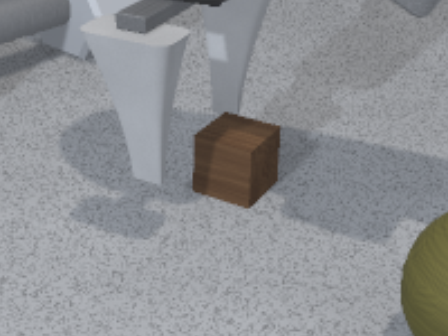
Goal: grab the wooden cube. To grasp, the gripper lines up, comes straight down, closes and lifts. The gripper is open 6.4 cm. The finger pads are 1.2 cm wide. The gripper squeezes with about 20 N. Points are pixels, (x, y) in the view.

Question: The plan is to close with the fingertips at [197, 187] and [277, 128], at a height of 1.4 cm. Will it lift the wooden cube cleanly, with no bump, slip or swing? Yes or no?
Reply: Yes
